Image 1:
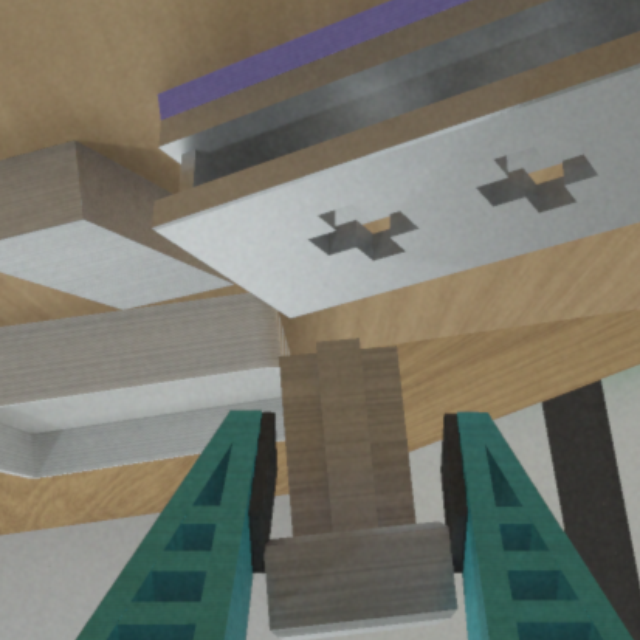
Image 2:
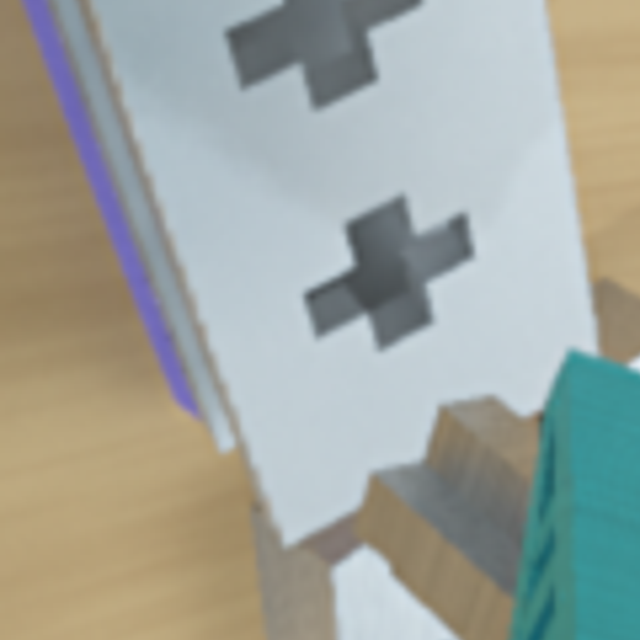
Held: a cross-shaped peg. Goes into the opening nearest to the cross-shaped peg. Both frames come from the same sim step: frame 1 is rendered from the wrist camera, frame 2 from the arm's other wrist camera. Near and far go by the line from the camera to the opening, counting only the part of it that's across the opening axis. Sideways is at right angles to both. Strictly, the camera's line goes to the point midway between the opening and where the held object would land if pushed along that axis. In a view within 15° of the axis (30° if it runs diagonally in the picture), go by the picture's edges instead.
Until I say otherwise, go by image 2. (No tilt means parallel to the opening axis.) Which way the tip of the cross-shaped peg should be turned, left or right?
It should be turned to the right.
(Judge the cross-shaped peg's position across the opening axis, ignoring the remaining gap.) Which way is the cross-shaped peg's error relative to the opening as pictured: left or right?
Left
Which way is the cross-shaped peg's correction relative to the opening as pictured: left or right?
Right
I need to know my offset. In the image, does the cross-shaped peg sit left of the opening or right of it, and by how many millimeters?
Left of it, 8.2 mm
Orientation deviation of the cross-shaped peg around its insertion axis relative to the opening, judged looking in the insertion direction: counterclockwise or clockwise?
clockwise
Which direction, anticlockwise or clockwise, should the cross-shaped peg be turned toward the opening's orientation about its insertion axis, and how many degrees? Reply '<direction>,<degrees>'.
anticlockwise,31
